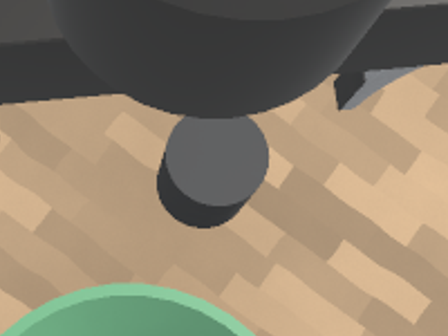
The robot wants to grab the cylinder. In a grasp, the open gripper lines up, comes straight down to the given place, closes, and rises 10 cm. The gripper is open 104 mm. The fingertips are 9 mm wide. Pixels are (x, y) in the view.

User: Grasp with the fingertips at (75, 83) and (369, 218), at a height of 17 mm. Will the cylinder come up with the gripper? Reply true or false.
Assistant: true
